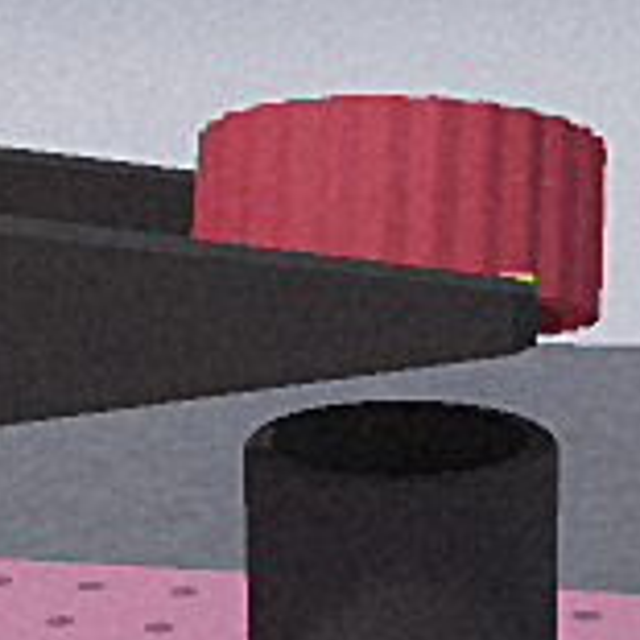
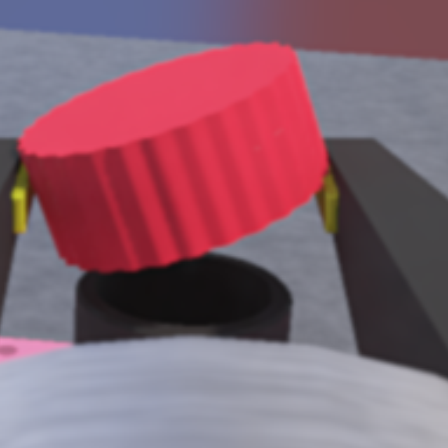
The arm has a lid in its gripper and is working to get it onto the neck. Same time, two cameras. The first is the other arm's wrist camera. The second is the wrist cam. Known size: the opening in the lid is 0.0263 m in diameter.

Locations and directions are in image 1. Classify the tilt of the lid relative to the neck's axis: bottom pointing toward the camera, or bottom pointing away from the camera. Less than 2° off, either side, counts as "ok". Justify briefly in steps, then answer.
If it were straight, the lid would be seen about 78° from end-on
It's seen about 99° from end-on
Its top leans 99 - 78 = 21° away from the camera, so its bottom points toward the camera
So: Toward
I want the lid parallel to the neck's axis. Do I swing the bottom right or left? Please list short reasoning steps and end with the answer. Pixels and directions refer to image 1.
Bottom at (392, 313)
10 mm back along its center line: (397, 186)
If it were straight, that would be at (391, 185)
The difference has a component of 6.6 px right
At about 13.06 px/mm, that's 6.6 / 13.06 = 0.5 mm
Its top leans asin(0.5 / 10) = 3° that way, so its bottom points left
So: Right
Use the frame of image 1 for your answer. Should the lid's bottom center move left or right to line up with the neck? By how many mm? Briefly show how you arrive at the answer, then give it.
Bottom at (392, 313), neck at (399, 438)
Gap along the axis ≈ 10.2 mm
Pushed straight on, it lands at (393, 439)
Its miss has a component of 6.4 px left
Scale that way ≈ 12.77 px/mm
Offset = 6.4 / 12.77 = 0.5 mm
So: 0.5 mm right
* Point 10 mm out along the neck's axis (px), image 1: (398, 314)
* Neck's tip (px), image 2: (184, 288)
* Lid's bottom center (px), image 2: (192, 206)
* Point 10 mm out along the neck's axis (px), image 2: (189, 205)
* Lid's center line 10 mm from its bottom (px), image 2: (164, 123)
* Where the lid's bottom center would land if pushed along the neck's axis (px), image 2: (187, 289)
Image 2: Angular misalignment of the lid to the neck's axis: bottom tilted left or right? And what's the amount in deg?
21° right
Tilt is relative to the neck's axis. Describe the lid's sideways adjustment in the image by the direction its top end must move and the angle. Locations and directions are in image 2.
Right, 21°
